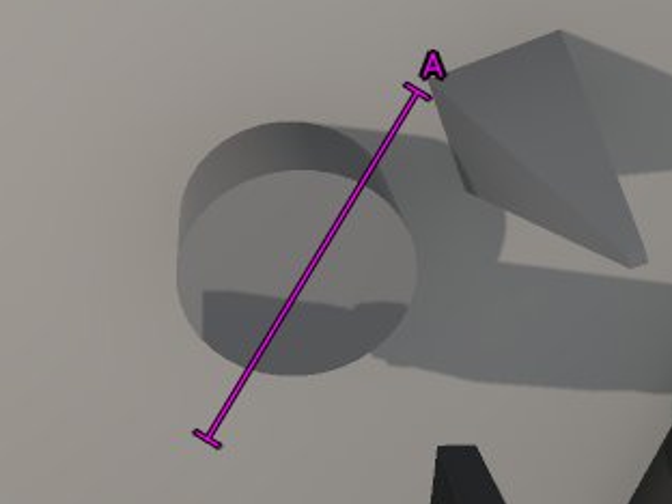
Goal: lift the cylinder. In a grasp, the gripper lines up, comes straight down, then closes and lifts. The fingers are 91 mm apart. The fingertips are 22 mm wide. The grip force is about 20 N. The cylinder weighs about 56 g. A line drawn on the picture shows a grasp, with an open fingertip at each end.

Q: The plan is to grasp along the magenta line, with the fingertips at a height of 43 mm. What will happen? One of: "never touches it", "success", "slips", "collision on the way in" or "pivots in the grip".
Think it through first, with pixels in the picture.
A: Open fingertips: (207, 439) and (417, 91)
Way in: clear.
Between the pads: nothing. They close 16 mm short of it.
Answer: never touches it
